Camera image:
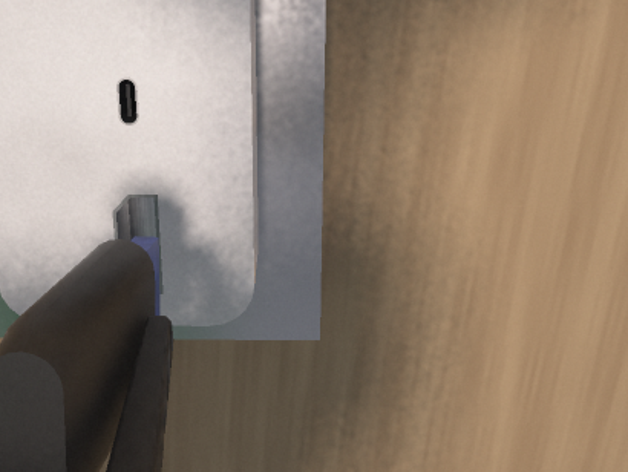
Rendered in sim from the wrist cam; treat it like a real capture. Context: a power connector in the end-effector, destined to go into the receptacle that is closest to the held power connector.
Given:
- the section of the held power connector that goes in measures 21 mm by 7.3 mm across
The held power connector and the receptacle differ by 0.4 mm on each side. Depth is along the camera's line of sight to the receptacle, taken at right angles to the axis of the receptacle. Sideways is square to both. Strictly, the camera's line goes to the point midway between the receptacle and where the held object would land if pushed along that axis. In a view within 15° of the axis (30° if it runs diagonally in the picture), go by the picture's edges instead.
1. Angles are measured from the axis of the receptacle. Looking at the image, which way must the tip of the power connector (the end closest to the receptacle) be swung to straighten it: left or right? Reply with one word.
left

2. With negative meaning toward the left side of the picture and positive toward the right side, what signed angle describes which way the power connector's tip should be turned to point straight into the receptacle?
-8°

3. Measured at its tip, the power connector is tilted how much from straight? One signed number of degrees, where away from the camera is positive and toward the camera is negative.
+6°

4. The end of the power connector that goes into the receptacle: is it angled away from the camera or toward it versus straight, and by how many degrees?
Away from the camera, 6°

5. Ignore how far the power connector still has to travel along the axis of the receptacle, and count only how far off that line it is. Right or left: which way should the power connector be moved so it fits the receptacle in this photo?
left

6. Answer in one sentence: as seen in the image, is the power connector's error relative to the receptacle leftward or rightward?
Its error is rightward.

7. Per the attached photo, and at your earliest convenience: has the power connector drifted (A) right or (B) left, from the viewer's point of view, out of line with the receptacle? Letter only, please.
A
